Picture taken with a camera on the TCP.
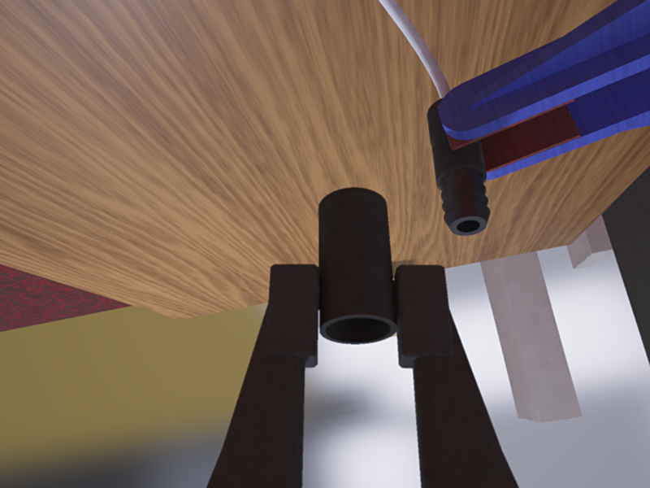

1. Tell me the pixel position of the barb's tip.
[468, 226]
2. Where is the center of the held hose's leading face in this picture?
[352, 206]
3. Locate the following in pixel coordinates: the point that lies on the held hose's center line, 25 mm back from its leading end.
[357, 313]
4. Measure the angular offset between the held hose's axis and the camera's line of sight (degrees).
55 degrees
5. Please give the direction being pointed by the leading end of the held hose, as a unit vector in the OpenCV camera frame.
[-0.01, -0.86, 0.51]
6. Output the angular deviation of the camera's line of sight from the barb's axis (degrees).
58 degrees
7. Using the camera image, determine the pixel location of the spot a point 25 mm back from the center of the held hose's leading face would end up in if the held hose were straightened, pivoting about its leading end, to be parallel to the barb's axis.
[355, 313]
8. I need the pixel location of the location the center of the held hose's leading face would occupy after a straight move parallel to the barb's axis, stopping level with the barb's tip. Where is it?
[351, 171]
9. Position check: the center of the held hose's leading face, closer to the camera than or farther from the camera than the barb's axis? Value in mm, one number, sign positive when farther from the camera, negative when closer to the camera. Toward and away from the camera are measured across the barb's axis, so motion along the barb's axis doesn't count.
-28
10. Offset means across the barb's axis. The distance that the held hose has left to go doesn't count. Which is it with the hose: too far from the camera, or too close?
Too close to the camera, 28 mm.
